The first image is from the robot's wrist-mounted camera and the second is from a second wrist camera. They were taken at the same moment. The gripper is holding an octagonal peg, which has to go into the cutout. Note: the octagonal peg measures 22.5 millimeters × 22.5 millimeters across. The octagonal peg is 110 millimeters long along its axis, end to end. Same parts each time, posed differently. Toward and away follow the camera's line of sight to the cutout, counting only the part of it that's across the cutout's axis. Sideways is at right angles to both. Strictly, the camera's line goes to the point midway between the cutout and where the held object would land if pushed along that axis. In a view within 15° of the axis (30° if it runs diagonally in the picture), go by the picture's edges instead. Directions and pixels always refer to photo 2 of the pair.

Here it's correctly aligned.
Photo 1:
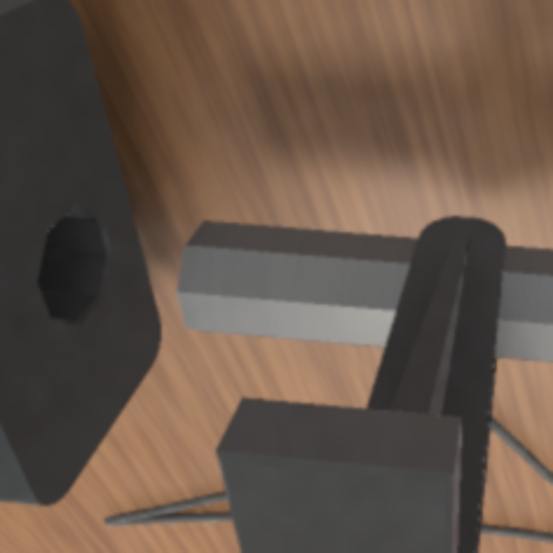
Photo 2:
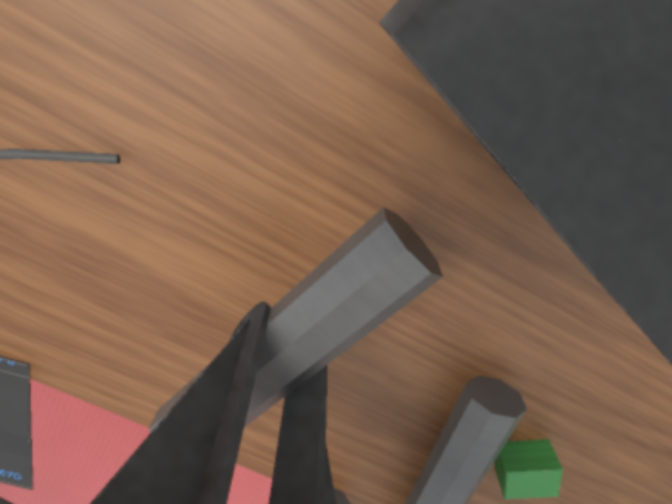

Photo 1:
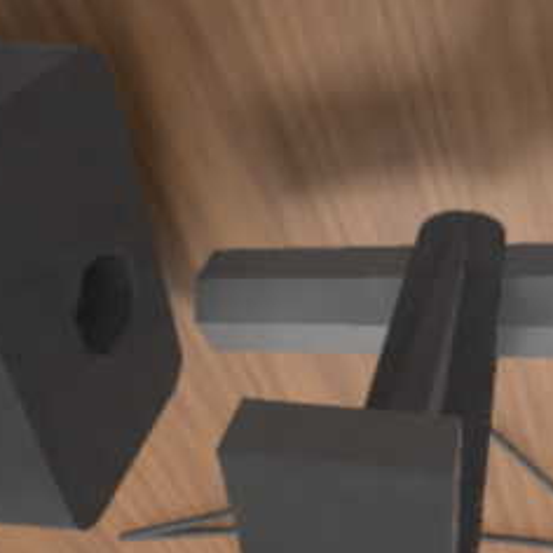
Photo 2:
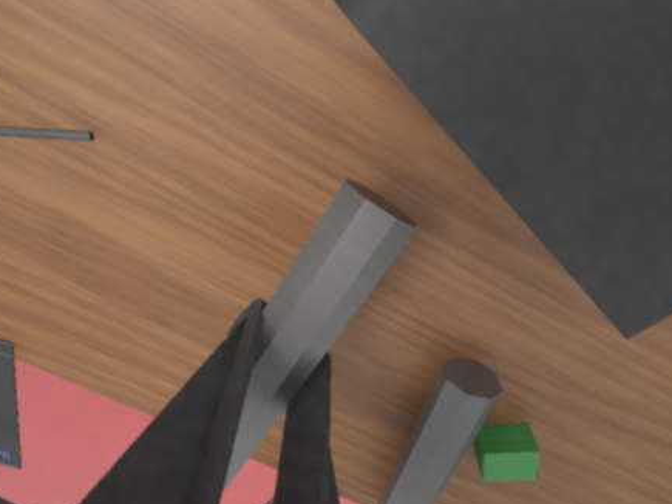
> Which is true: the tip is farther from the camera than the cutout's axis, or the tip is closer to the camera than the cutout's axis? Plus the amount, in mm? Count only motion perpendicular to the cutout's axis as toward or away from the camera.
Farther, 4.3 mm

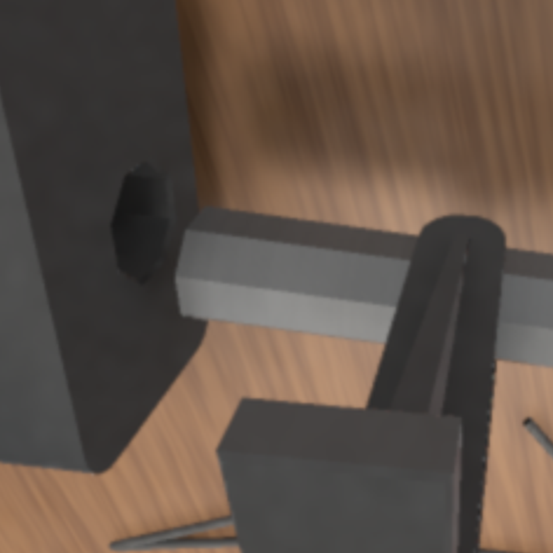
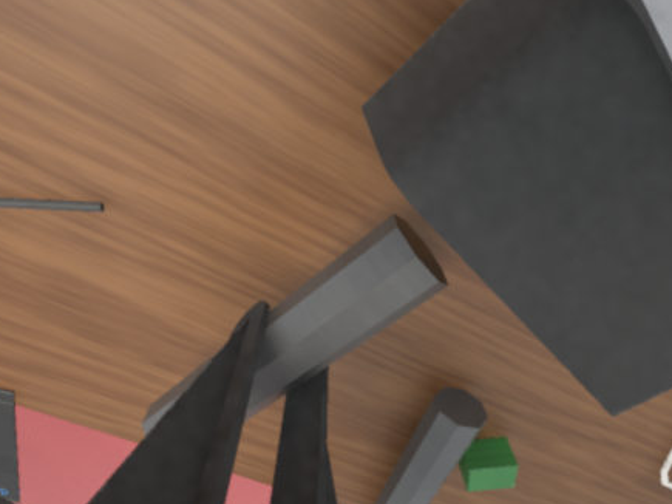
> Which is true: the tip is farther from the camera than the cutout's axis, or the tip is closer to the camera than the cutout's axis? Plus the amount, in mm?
Closer, 4.9 mm

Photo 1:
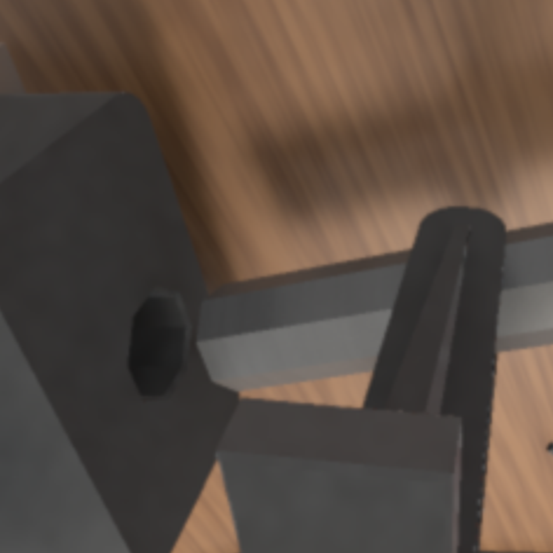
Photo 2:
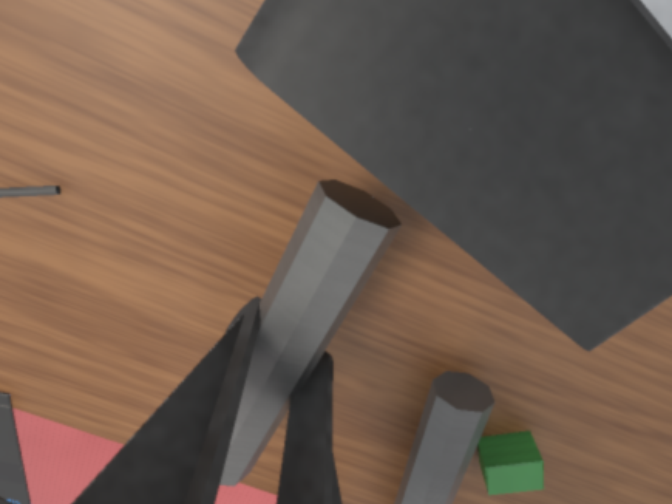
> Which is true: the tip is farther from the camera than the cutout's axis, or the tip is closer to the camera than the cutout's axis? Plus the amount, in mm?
Farther, 3.2 mm

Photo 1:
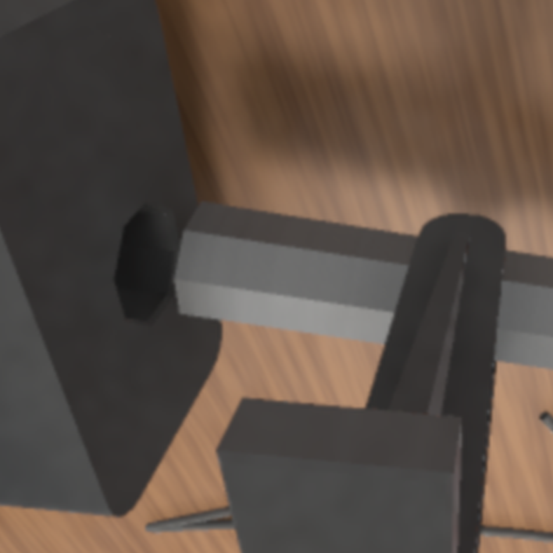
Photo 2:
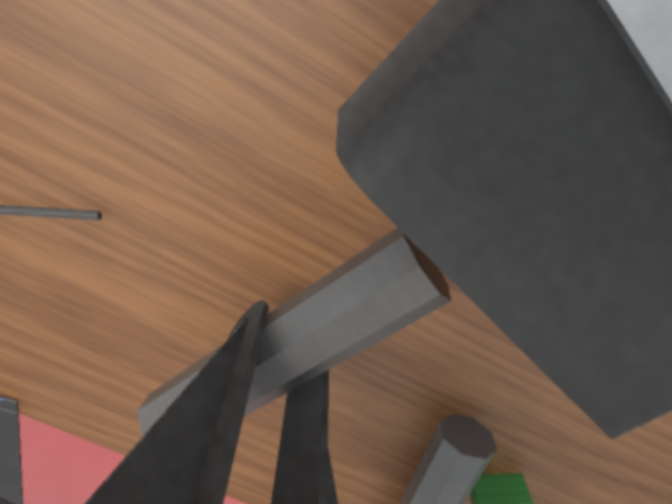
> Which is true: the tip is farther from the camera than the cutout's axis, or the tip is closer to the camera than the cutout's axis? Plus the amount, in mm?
Farther, 2.7 mm

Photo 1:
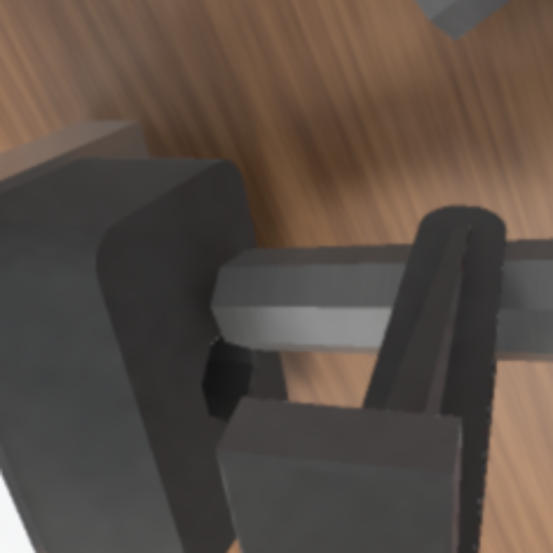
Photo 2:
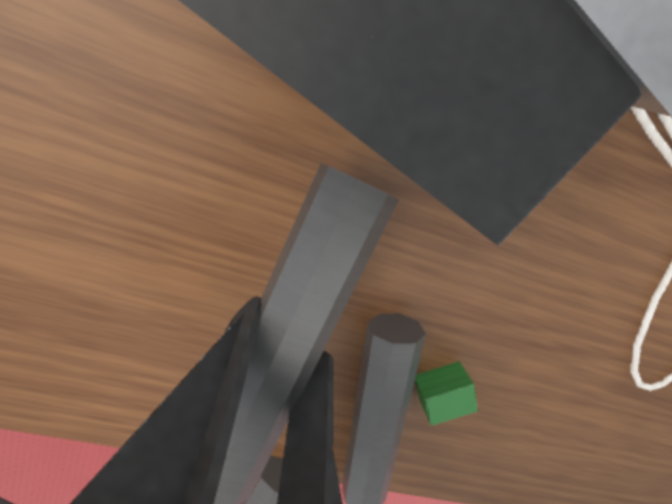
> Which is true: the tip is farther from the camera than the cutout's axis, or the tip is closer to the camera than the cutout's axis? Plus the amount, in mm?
Farther, 6.2 mm
